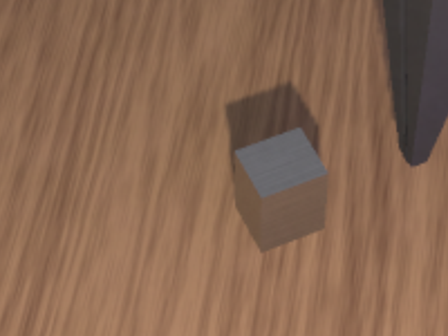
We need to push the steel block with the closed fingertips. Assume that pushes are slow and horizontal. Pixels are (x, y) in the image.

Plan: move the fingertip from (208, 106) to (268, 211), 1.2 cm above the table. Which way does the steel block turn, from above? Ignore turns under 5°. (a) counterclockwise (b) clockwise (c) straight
a
